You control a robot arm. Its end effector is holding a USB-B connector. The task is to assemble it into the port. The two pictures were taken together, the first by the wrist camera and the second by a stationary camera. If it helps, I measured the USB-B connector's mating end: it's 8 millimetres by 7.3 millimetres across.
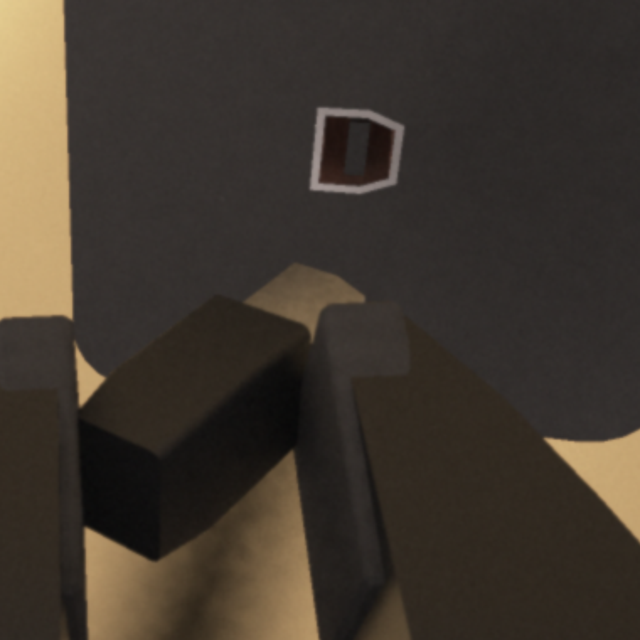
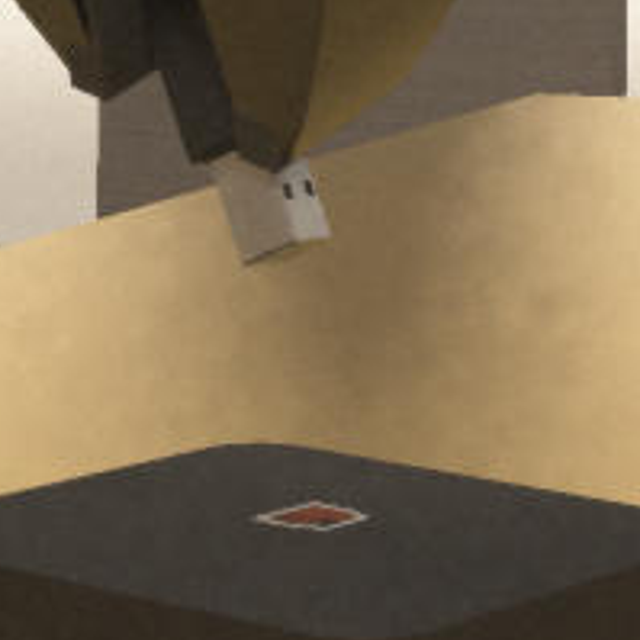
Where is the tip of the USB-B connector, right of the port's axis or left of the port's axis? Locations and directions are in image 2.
Left
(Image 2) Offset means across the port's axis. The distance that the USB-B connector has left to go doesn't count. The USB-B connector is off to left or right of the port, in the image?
Left
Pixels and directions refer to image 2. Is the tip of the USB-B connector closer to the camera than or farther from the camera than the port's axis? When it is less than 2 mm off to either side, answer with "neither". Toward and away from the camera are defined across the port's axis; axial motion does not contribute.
neither
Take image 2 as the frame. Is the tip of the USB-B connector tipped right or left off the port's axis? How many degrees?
Right, 18°
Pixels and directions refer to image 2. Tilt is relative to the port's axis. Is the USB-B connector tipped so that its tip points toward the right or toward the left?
Its tip points toward the right.
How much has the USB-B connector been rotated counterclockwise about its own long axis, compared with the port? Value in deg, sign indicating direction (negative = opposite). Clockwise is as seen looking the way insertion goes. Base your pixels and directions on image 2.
1
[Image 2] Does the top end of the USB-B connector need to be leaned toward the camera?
Yes
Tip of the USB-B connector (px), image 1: [327, 309]
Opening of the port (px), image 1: [356, 152]
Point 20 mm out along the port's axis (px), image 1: [348, 237]
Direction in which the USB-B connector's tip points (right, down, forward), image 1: [0.65, -0.43, 0.62]
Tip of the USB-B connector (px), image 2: [290, 251]
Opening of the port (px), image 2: [315, 517]
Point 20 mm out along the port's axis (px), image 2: [316, 332]
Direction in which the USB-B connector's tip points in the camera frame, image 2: [0.32, 0.92, -0.23]
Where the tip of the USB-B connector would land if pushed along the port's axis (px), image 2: [289, 520]
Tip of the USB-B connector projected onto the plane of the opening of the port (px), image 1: [343, 175]
